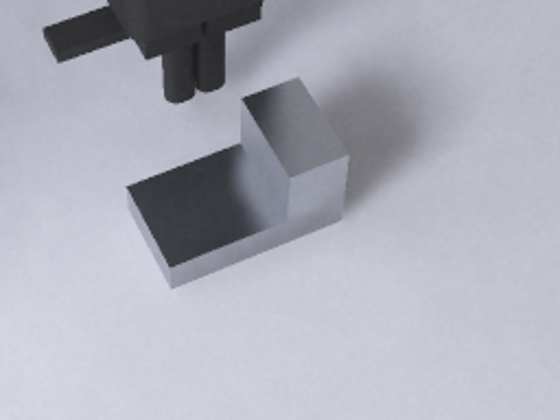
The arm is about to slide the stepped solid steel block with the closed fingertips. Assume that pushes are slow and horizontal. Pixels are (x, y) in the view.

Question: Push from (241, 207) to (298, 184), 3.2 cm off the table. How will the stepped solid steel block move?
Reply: It slides, and turns counterclockwise by about 25° (seen from above).
